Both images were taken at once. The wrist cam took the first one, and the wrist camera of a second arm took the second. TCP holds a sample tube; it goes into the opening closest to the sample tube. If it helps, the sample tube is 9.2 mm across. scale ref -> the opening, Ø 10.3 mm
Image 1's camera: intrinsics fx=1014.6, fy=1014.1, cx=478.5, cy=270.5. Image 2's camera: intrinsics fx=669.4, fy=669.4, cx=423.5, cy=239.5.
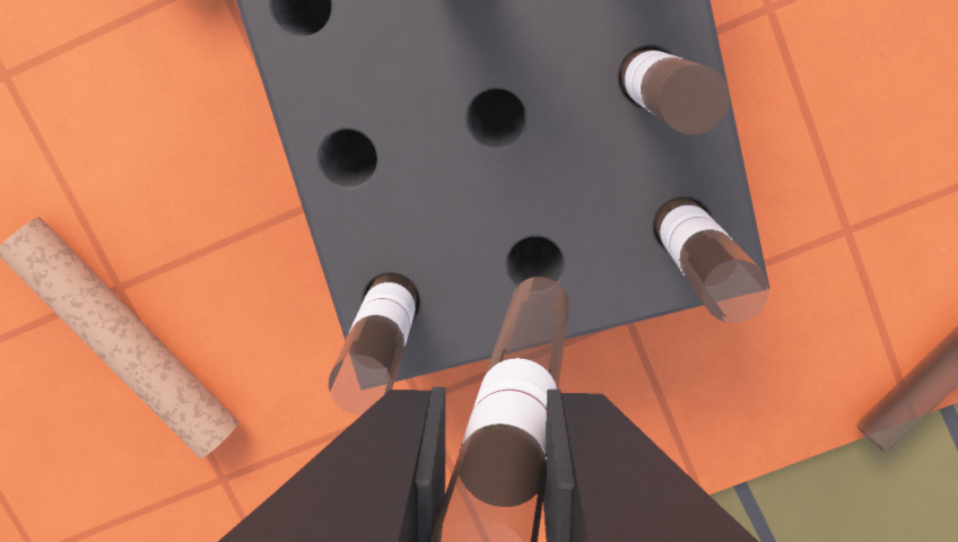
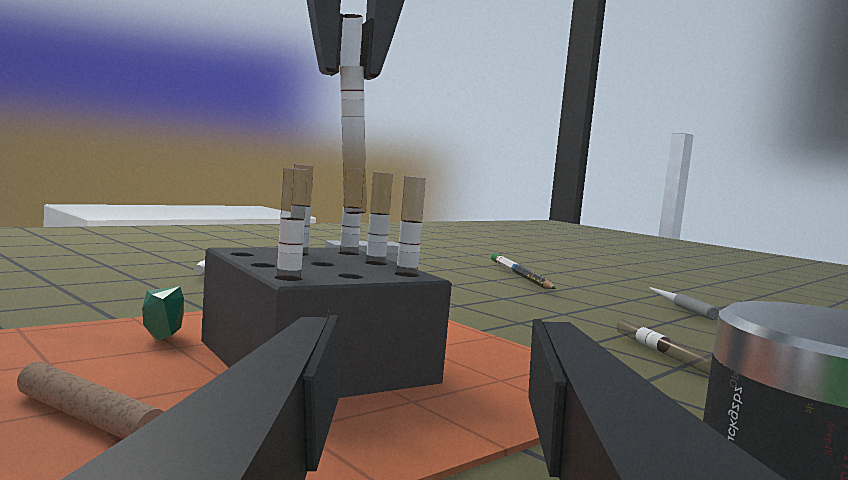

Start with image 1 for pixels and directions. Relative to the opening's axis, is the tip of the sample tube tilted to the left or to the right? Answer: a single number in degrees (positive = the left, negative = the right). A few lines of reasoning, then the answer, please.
Tip at (540, 303)
50 mm back along its center line: (509, 434)
If it were straight, that would be at (556, 434)
The difference has a component of 47.1 px to the left
At about 9.18 px/mm, that's 47.1 / 9.18 = 5.1 mm
Its tail end leans asin(5.1 / 50) = 6° that way, so its tip points to the right
=> -6

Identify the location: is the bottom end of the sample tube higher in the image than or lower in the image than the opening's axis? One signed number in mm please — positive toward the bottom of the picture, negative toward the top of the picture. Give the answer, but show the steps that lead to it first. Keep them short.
Tip at (540, 303), opening at (535, 264)
Gap along the axis ≈ 26.3 mm
Pushed straight in, it lands at (535, 261)
Its miss has a component of 2.5 px toward the top of the picture
Scale that way ≈ 5.33 px/mm
Offset = 2.5 / 5.33 = 0.5 mm
=> -0.5

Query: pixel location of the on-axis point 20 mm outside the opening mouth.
(539, 295)

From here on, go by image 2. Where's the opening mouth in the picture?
(351, 276)

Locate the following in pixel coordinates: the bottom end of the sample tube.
(355, 212)

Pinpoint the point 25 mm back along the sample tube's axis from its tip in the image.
(353, 150)

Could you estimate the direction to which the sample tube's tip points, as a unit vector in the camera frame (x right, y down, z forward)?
[0.01, 0.99, 0.16]

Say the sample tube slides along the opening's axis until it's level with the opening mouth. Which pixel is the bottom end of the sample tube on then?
(350, 275)
